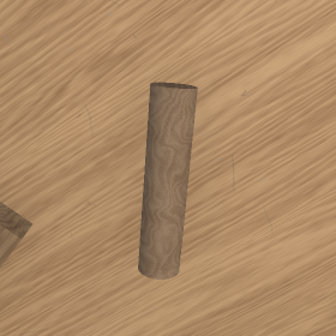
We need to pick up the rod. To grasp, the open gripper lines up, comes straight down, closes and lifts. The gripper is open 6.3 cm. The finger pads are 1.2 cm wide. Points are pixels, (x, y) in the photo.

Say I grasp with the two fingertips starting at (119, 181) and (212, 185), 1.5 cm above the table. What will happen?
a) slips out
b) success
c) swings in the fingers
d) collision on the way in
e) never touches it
b
